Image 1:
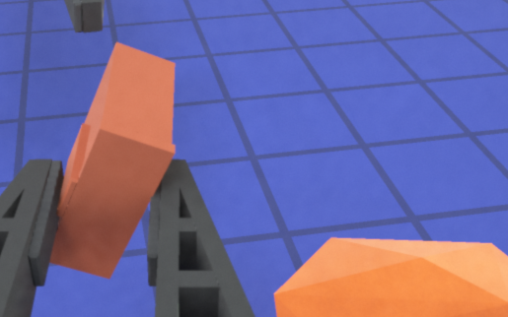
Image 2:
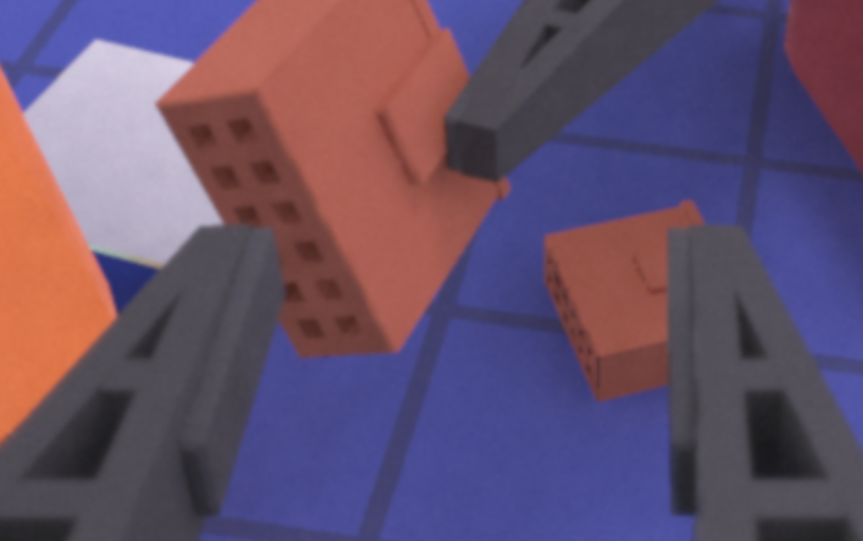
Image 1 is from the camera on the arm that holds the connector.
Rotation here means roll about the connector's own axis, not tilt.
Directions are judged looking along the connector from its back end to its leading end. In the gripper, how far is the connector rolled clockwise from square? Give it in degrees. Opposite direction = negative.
22
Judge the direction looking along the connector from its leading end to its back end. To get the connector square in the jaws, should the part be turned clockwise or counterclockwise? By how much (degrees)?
22° clockwise
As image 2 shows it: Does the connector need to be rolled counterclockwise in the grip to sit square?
no
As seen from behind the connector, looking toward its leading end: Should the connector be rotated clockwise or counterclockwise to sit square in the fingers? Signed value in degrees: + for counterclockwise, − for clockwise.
22
